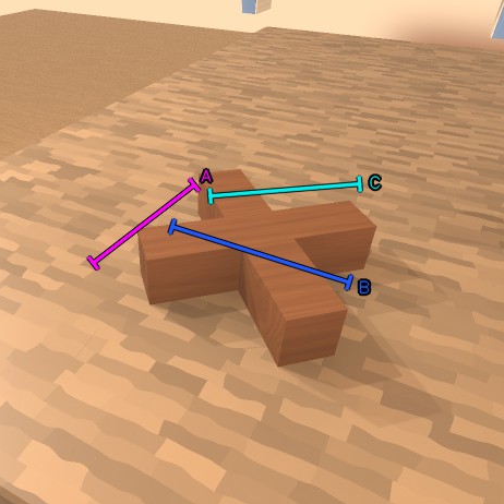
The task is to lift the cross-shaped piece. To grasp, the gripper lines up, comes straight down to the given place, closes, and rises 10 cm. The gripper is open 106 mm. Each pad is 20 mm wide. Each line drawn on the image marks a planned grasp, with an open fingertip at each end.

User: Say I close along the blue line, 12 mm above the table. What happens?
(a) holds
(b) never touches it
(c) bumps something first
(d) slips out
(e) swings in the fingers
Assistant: a
